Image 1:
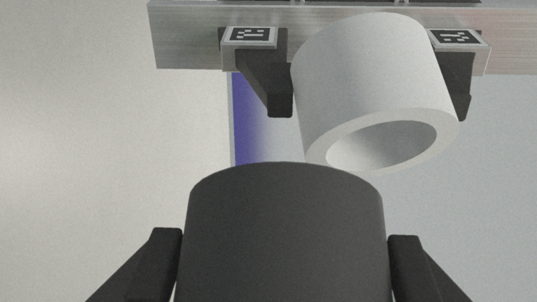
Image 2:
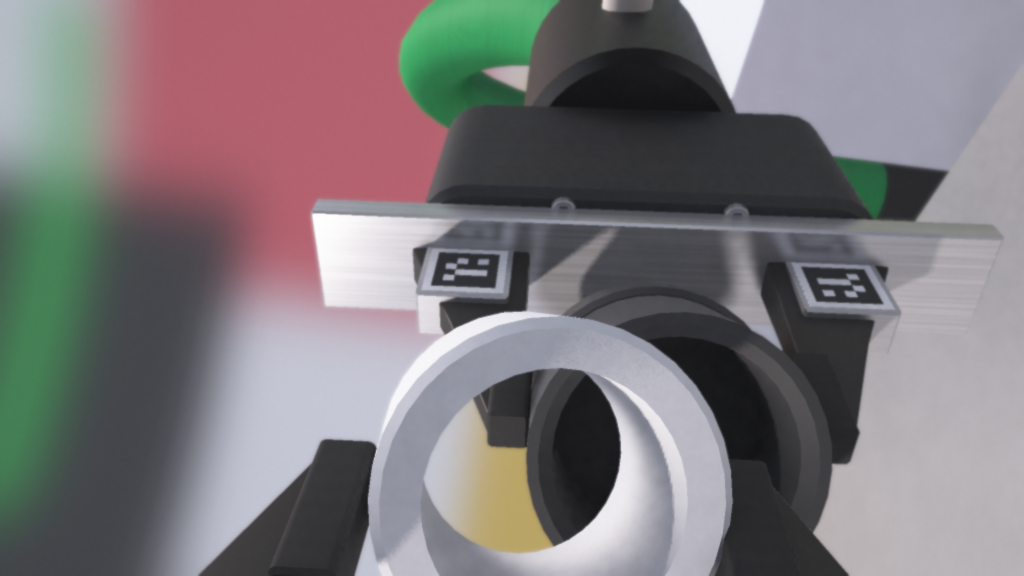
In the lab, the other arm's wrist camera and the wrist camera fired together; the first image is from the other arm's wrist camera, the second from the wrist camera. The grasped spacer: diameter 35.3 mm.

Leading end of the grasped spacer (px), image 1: (380, 148)
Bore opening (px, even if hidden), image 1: (284, 208)
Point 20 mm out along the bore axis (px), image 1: (286, 135)
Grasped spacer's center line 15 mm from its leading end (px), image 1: (366, 94)
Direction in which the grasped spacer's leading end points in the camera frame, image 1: [0.12, 0.89, -0.44]
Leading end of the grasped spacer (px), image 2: (522, 451)
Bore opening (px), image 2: (677, 463)
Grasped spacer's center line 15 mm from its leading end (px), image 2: (539, 477)
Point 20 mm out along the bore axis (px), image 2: (704, 512)
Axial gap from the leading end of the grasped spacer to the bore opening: 13.9 mm
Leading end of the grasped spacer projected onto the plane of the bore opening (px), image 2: (525, 424)
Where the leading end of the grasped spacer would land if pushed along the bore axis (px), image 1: (386, 203)

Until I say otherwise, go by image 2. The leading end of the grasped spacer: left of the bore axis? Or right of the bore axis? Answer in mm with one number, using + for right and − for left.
-19.8

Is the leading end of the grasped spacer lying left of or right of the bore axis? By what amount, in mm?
Left, 19.8 mm

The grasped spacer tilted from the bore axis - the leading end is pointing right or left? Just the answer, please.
Left

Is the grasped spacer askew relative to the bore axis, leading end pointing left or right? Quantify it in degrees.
Left, 10°

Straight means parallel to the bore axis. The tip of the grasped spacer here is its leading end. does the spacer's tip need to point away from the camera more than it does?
no

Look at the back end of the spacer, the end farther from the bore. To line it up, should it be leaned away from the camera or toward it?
Away

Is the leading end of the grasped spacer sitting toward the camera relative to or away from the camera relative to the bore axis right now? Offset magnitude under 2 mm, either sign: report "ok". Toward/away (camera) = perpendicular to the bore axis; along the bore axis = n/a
Toward

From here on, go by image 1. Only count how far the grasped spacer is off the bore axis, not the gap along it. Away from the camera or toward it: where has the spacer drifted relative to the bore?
Toward it
